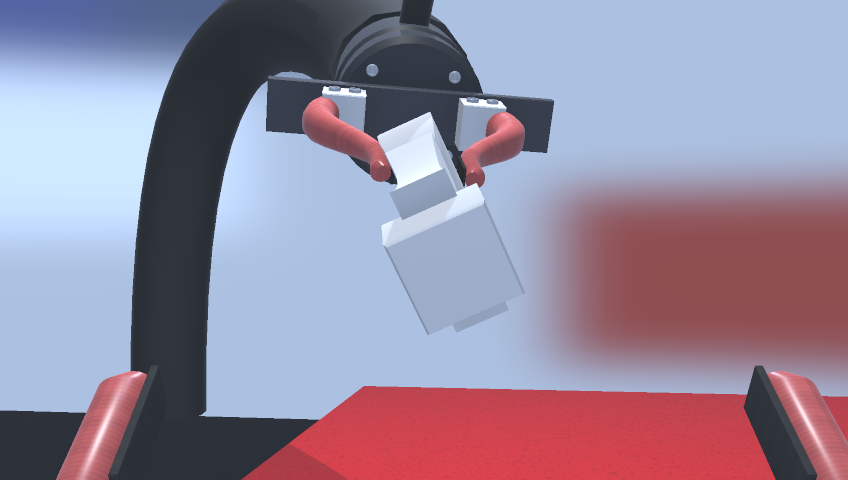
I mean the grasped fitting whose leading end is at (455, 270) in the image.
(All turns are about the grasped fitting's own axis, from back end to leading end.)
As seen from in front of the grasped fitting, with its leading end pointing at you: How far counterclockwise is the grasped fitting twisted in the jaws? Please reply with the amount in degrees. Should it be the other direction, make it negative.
29
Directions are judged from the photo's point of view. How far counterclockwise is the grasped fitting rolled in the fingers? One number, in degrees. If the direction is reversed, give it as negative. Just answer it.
29
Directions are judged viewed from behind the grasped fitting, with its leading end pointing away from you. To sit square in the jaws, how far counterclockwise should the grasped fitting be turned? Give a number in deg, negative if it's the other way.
29
